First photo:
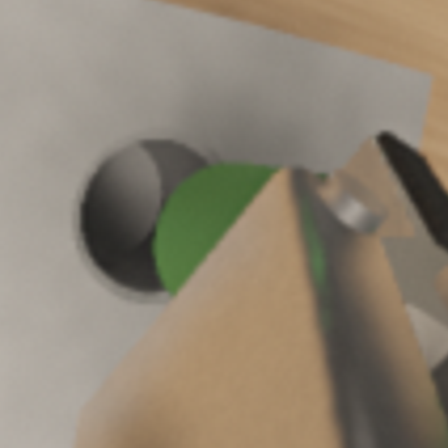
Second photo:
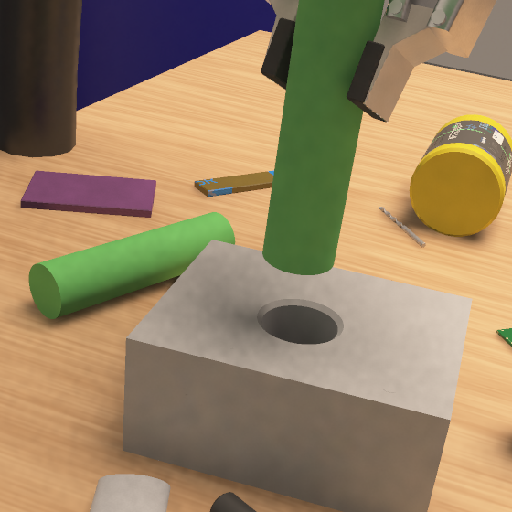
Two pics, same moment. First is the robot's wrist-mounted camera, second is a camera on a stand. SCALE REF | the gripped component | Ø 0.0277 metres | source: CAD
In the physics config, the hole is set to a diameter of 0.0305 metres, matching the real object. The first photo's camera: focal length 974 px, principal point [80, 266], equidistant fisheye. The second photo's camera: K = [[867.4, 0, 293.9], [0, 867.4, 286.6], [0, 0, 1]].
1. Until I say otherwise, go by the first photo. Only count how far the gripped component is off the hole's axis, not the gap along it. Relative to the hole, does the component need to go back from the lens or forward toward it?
Forward toward the lens, 4 mm.
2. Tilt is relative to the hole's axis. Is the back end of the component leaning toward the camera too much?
Yes
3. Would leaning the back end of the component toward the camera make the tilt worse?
Yes
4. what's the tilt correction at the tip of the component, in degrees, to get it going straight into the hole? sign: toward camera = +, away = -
+2°
